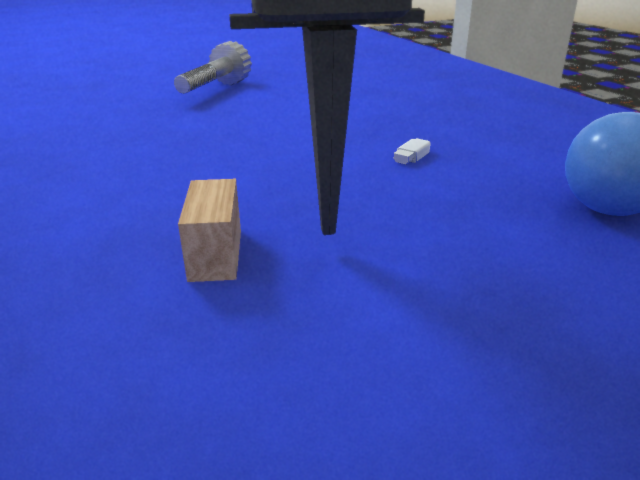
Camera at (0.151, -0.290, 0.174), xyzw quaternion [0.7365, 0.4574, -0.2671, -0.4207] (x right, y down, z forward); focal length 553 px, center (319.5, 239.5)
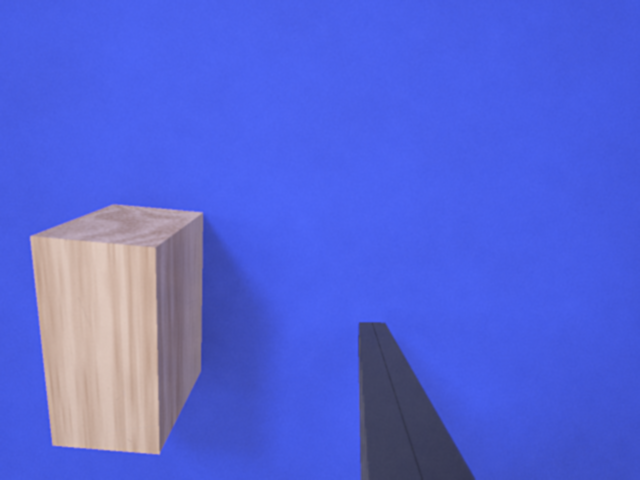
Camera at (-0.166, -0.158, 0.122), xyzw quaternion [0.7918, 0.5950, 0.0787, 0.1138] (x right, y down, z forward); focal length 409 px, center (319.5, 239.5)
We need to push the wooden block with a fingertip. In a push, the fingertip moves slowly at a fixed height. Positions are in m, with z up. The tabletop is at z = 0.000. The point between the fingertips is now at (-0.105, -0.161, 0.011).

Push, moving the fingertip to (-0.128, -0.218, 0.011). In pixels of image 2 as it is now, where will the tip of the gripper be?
(166, 310)

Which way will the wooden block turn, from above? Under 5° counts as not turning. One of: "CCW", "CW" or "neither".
neither

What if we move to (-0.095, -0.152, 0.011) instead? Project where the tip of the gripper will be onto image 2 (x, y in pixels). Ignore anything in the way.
(406, 351)
